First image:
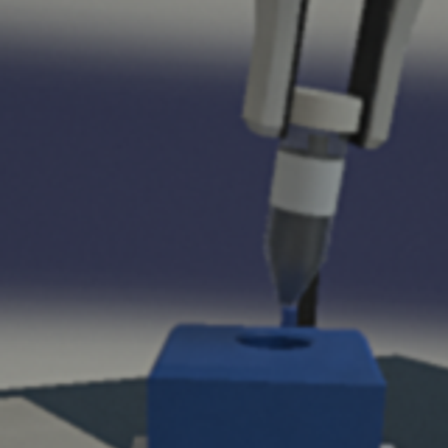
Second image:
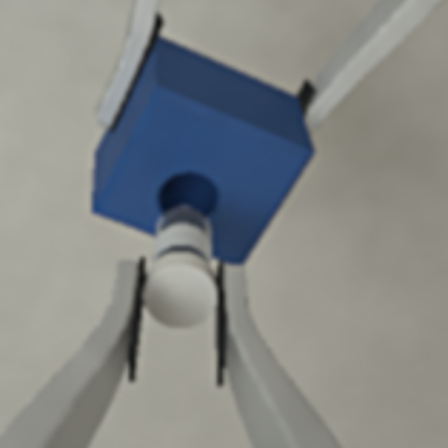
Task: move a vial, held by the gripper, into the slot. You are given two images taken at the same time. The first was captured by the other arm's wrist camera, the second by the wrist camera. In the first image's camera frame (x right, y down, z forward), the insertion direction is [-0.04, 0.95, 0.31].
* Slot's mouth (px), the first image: (275, 339)
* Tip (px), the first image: (285, 306)
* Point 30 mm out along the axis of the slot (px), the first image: (280, 192)
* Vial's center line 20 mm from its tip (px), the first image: (301, 209)
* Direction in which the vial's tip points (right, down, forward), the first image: [-0.16, 0.91, 0.39]
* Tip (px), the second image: (184, 211)
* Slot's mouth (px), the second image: (188, 200)
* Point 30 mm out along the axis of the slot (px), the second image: (195, 270)
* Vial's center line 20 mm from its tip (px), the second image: (182, 248)
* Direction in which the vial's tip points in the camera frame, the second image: [0.03, -0.43, 0.90]
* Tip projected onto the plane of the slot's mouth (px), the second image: (183, 196)
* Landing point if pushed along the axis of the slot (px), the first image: (284, 340)

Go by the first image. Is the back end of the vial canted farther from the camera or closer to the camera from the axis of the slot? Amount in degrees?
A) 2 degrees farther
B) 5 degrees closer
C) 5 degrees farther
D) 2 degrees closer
B

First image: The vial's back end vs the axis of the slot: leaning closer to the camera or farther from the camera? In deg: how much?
5 degrees closer

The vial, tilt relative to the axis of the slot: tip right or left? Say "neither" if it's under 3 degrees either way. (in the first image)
Left

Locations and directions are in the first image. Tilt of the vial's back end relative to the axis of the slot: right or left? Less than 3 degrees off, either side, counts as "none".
Right
